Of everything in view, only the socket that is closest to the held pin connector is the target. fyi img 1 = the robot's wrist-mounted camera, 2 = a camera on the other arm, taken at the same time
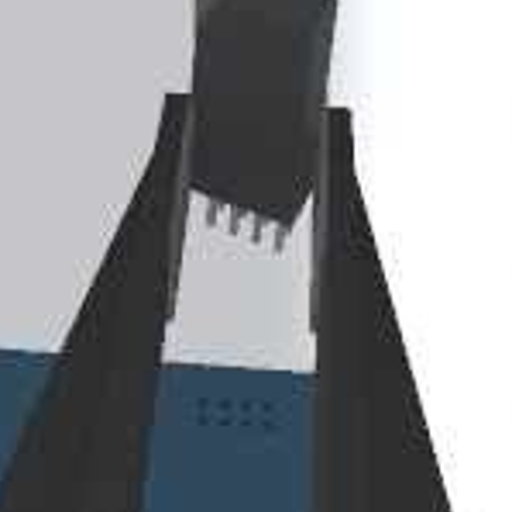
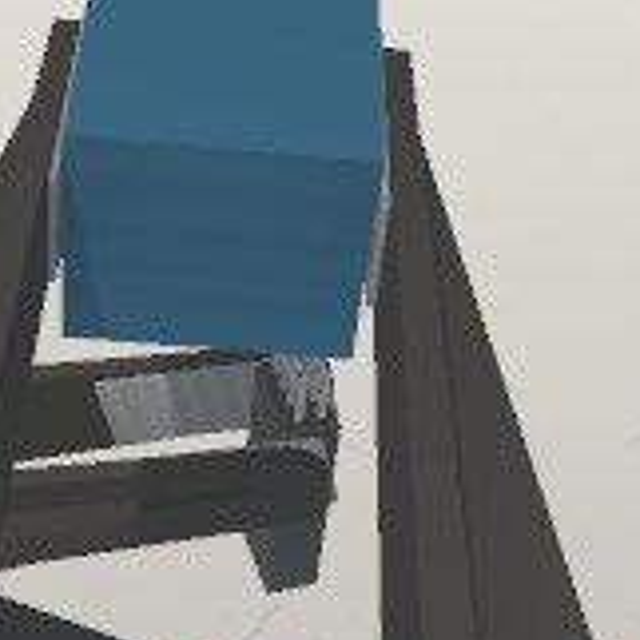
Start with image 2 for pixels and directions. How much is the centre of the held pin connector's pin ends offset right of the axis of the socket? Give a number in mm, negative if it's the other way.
5.2
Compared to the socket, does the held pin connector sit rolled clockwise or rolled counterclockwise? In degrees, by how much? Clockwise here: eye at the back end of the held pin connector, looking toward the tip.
Clockwise, 20°
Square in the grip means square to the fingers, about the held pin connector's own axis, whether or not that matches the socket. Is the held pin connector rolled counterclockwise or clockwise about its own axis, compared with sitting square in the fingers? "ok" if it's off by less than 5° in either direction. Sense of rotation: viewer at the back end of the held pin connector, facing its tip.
Clockwise
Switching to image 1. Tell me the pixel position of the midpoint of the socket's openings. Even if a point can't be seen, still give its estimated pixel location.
[235, 413]
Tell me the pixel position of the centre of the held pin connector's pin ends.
[249, 228]
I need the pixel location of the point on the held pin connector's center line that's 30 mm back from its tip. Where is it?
[266, 13]
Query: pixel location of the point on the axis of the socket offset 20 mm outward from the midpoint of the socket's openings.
[243, 312]
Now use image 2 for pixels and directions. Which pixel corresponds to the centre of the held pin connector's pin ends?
[303, 352]
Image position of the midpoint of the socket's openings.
[277, 138]
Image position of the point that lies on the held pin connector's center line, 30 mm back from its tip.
[279, 535]
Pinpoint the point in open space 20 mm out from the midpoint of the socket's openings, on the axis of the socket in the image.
[260, 293]
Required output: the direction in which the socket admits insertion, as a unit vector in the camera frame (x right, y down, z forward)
[0.10, -0.74, -0.67]
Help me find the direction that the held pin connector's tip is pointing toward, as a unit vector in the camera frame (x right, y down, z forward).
[0.10, -0.74, -0.67]
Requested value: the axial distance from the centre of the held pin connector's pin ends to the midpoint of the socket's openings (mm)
27.9 mm
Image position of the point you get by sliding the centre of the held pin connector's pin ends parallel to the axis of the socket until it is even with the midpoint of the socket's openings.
[331, 143]
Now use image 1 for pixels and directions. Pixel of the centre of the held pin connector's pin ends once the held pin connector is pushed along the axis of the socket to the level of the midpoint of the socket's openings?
[237, 376]
